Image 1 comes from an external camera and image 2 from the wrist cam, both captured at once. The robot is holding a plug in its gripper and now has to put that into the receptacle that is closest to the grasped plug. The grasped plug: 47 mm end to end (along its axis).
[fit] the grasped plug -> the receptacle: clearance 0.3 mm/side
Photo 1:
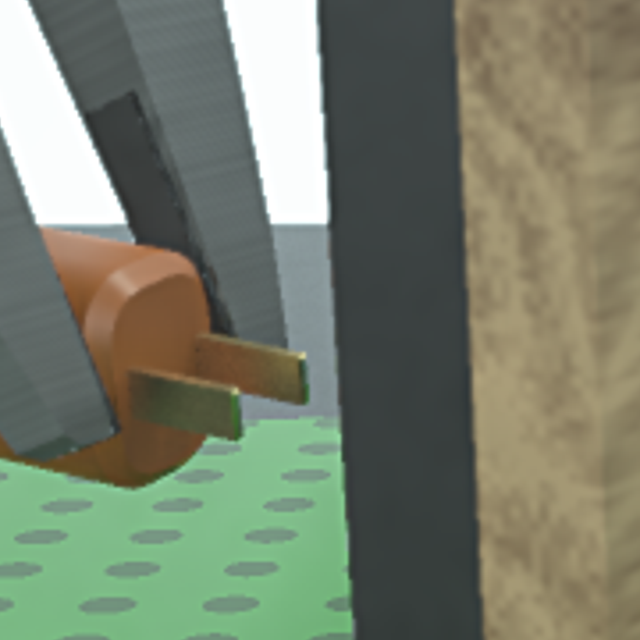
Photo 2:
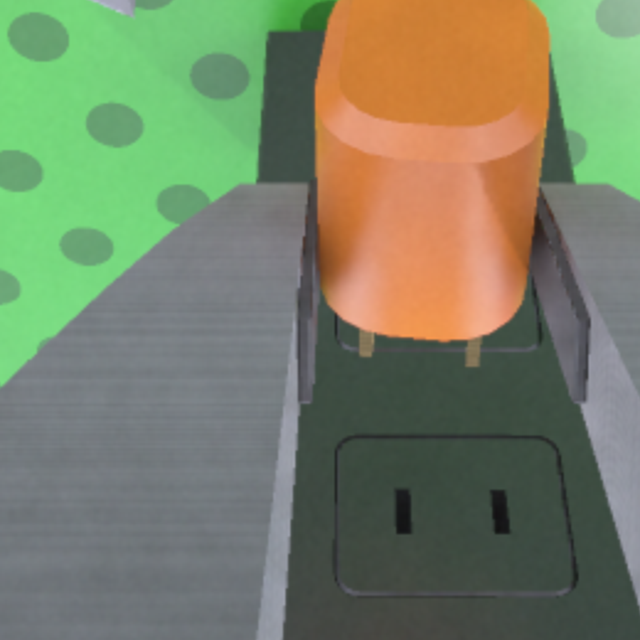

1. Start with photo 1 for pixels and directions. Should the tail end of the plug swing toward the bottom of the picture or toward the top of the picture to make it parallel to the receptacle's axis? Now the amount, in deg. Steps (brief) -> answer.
Tip at (273, 397)
20 mm back along its center line: (141, 369)
If it were straight, that would be at (143, 378)
The difference has a component of 9.4 px toward the top of the picture
At about 8.25 px/mm, that's 9.4 / 8.25 = 1.1 mm
Its tail end leans asin(1.1 / 20) = 3° that way, so its tip points toward the bottom of the picture
Final answer: Down, 3°
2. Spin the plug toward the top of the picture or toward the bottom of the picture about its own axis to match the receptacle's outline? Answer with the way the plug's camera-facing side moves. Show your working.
Across its tip, its midline runs from (270, 372) to (275, 422)
Matched to the receptacle, that would run from (272, 371) to (273, 423)
So it's rolled about 7° toward the bottom of the picture
Final answer: Up
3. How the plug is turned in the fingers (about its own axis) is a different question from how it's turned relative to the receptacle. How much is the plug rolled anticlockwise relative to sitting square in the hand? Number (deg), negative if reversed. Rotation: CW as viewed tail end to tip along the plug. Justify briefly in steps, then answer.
Across its tip, its midline runs from (270, 372) to (275, 422)
Square in the fingers, that would run from (272, 371) to (273, 423)
So it's rolled about 7° clockwise
Final answer: -7
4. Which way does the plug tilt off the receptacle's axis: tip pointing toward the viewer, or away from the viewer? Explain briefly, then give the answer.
Tip at (273, 397)
20 mm back along its center line: (141, 369)
If it were straight, that would be at (143, 378)
The difference has a component of 3.4 px toward the viewer
At about 5.54 px/mm, that's 3.4 / 5.54 = 0.6 mm
Its tail end leans asin(0.6 / 20) = 2° that way, so its tip points away from the viewer
Final answer: Away
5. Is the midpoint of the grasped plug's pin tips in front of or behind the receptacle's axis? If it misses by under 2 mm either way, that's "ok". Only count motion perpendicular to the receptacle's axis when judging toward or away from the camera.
In front
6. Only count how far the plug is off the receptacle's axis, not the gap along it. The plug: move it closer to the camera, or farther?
Farther
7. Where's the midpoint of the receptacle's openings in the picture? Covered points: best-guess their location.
(490, 380)
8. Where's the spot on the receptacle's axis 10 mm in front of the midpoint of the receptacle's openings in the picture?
(420, 371)
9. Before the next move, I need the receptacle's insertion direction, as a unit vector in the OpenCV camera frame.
[0.87, 0.16, -0.46]
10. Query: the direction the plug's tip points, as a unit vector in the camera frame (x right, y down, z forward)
[0.88, 0.22, -0.43]
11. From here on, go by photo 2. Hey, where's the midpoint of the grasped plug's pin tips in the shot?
(420, 342)
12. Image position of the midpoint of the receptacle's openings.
(451, 511)
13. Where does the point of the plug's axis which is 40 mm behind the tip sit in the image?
(433, 96)
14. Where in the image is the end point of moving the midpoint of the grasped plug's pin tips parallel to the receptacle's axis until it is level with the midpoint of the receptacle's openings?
(411, 484)
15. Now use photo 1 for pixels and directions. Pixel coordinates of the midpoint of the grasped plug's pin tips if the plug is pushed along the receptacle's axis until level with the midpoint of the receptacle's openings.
(466, 425)
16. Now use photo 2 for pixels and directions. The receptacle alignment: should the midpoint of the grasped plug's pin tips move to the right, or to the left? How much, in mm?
Right, 5.5 mm
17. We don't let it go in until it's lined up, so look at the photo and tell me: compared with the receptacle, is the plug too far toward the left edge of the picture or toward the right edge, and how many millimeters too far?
Toward the left edge, 5.5 mm
